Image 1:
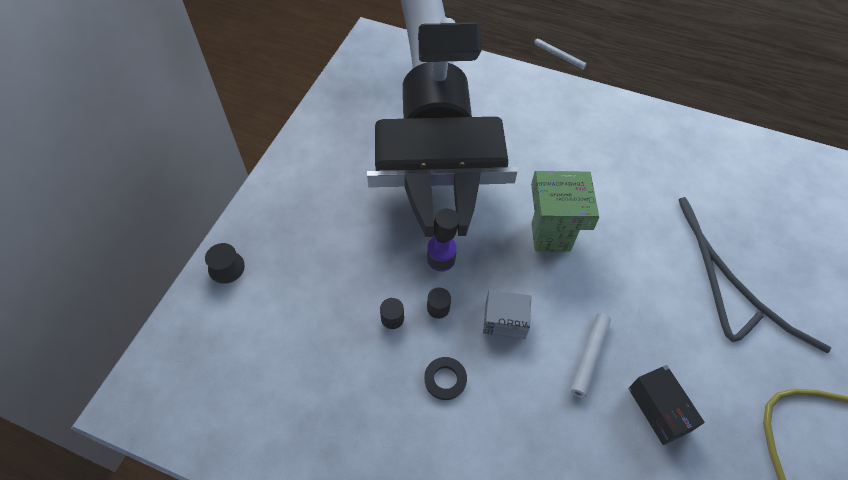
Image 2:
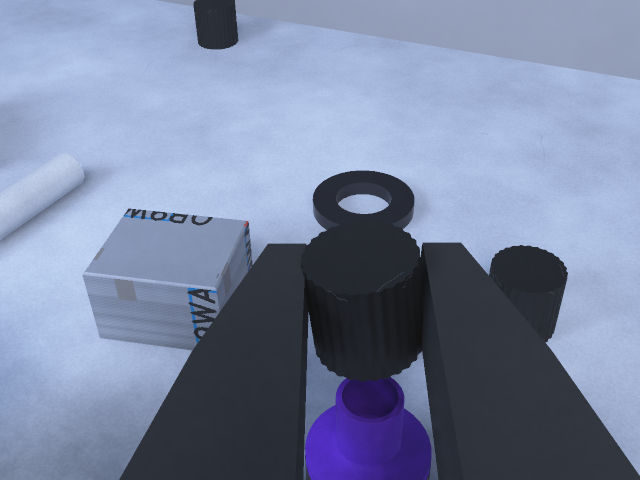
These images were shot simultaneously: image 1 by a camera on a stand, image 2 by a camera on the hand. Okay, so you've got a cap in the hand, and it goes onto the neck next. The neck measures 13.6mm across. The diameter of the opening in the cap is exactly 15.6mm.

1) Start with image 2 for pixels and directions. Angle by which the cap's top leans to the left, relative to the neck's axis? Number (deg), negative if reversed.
6
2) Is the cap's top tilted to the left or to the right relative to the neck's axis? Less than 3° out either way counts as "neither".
Left
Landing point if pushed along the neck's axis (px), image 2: (367, 387)
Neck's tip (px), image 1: (442, 237)
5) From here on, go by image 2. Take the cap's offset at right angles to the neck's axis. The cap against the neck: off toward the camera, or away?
away
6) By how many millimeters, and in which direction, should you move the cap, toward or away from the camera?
2.1 mm toward the camera
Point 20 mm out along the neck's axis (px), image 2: (372, 322)
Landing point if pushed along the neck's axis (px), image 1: (443, 239)
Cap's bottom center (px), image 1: (444, 231)
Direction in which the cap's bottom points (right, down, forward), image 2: [0.11, 0.80, 0.59]
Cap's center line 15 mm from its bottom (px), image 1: (446, 221)
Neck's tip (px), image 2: (370, 396)
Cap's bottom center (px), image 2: (368, 340)
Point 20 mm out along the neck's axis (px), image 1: (443, 225)
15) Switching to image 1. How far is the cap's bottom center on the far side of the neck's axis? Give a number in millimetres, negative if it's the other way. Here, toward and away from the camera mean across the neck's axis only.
-2.0
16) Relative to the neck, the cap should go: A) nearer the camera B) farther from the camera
B
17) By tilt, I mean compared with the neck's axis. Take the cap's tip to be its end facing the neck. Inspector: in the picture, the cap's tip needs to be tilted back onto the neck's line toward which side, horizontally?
Right
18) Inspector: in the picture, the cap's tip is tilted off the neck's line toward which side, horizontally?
Left
